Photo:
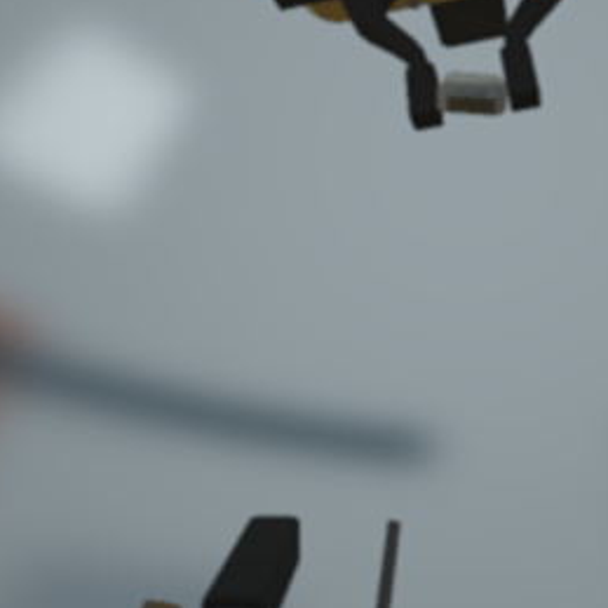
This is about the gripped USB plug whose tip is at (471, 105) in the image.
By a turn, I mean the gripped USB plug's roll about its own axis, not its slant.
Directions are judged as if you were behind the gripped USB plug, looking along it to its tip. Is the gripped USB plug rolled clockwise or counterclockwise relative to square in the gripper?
counterclockwise

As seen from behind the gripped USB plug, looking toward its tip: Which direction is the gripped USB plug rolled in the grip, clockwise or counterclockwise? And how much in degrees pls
counterclockwise, 16 degrees

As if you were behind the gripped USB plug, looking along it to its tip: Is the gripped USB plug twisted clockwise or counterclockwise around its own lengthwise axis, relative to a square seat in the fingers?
counterclockwise
